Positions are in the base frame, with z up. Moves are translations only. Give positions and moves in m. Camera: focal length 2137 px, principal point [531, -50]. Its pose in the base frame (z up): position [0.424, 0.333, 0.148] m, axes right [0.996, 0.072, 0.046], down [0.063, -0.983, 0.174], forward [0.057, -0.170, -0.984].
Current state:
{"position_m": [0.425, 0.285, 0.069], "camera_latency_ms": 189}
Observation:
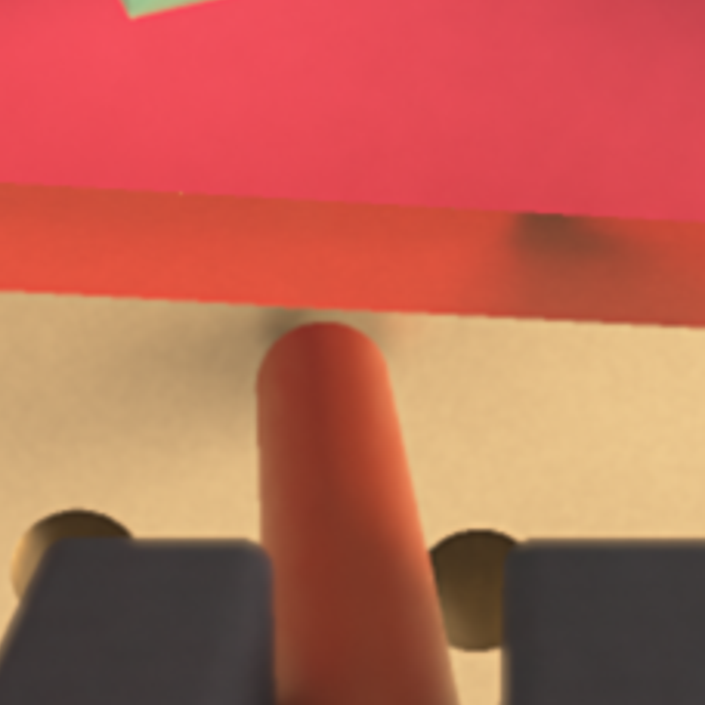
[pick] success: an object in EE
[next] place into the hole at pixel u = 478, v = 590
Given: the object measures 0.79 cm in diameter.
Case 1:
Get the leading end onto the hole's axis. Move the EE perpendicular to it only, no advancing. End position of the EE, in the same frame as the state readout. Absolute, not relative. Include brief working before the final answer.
Now at [0.425, 0.285, 0.069]
Move by [0.010, -0.015, 0.000]
x: 0.425 + 0.010 = 0.435
y: 0.285 - 0.015 = 0.270
z: 0.069 + 0.000 = 0.069
Answer: [0.435, 0.270, 0.069]
